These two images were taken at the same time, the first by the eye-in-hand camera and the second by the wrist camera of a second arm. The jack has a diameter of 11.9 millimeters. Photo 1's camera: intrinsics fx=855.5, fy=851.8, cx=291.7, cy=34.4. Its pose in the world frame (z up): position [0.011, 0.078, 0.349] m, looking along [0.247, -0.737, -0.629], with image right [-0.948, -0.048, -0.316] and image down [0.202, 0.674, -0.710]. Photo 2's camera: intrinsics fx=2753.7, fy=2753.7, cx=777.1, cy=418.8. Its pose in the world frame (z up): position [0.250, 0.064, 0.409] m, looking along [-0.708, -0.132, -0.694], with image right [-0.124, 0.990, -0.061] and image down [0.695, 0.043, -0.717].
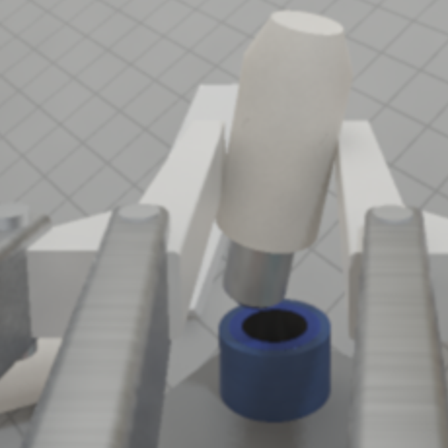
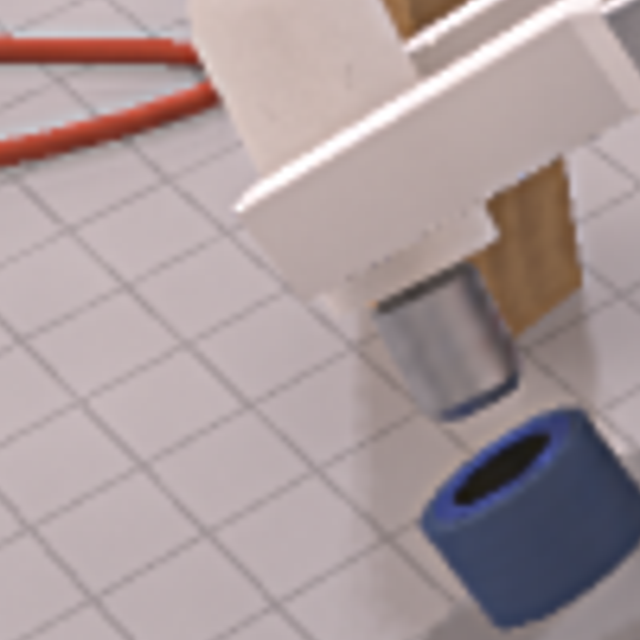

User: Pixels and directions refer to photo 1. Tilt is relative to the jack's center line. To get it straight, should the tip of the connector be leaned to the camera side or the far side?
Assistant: Lean it 6.2° to the camera side.

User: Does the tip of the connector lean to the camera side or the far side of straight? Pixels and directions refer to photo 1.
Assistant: It leans to the far side, by 6.2°.

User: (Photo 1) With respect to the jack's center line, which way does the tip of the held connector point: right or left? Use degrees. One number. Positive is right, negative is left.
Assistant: -10.5

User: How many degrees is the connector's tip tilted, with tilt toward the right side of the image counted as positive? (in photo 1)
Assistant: -10.5°

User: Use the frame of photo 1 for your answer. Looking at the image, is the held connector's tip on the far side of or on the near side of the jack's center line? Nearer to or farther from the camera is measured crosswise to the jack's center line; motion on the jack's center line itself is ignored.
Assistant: Near side
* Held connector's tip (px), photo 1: (252, 295)
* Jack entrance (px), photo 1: (274, 325)
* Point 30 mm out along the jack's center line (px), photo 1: (273, 165)
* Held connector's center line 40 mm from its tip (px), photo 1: (295, 81)
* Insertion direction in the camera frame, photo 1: [0.00, 0.98, 0.18]
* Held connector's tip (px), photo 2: (481, 404)
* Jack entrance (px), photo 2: (501, 468)
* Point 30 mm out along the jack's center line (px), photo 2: (322, 228)
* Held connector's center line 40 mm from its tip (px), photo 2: (291, 28)
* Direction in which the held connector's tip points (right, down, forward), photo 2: [0.43, 0.88, 0.18]
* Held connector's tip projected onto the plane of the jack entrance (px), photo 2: (528, 467)
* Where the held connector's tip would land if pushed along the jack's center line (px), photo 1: (253, 337)
